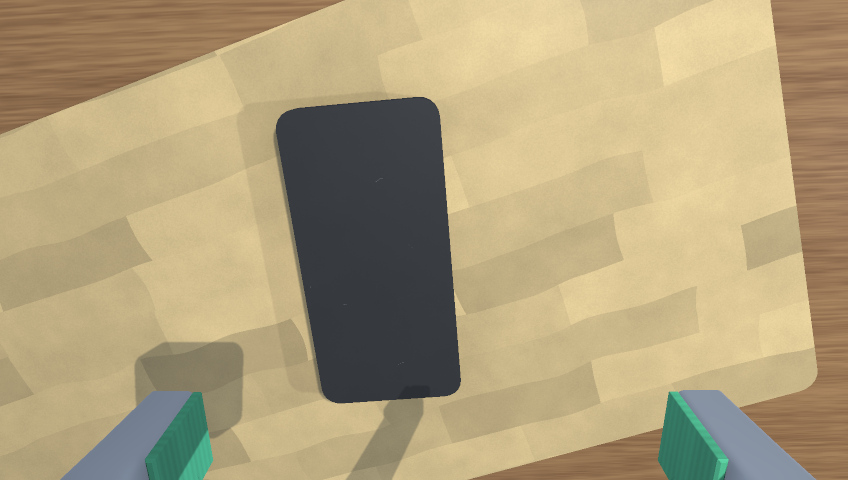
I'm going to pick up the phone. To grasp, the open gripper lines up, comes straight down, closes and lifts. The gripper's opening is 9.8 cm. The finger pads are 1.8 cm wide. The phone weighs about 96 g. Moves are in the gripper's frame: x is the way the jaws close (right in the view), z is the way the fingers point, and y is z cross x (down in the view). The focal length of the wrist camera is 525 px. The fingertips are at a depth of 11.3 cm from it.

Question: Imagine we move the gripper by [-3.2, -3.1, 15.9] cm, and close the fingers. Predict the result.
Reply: It's held firmly, and lifts cleanly.

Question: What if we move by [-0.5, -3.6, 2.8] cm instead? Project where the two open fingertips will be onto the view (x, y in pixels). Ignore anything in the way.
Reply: [210, 228] and [612, 226]

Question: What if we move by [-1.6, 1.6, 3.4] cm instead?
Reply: [208, 395] and [548, 395]

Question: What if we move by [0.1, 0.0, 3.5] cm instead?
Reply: [262, 344] and [613, 342]

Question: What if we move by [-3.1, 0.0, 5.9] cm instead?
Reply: [186, 307] and [488, 305]
